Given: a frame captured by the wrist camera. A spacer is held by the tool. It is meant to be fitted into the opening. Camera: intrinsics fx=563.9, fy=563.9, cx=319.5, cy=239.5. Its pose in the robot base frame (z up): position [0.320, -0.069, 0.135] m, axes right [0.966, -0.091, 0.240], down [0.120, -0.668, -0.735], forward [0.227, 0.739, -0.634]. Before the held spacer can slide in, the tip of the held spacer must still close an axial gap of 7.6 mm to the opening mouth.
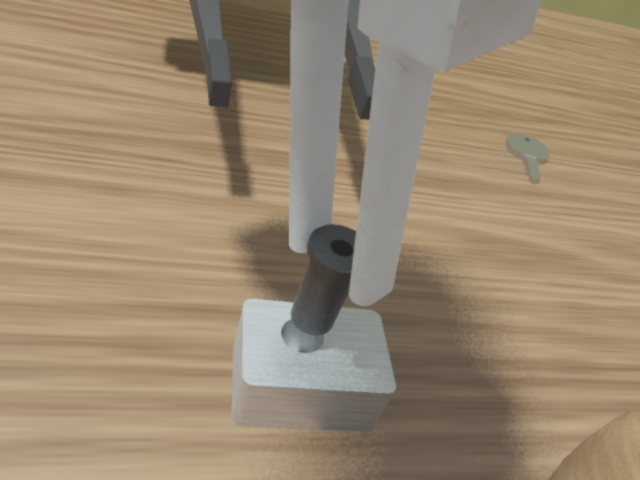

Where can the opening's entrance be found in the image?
(302, 334)
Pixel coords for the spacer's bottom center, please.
(312, 317)
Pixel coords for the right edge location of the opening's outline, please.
(323, 342)
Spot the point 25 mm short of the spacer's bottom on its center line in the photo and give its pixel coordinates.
(340, 250)
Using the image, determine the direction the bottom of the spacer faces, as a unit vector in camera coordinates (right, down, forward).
[-0.27, 0.70, 0.66]
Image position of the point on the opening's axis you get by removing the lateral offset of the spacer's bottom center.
(309, 316)
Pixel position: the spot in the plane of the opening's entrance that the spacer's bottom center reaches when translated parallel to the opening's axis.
(305, 335)
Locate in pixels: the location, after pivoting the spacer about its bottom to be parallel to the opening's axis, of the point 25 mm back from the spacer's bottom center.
(337, 246)
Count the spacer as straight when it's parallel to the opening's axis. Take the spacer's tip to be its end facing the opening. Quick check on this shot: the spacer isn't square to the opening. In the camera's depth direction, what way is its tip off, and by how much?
Away from the camera, 2°
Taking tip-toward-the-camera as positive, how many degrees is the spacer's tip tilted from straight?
-2 degrees
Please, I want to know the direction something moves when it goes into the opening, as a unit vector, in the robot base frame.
[0.00, 0.00, -1.00]
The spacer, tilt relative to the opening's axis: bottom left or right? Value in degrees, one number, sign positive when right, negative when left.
-2
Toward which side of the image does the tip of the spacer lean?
Left
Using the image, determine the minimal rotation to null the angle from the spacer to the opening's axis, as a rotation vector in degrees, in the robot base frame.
[-2, -2, 0]
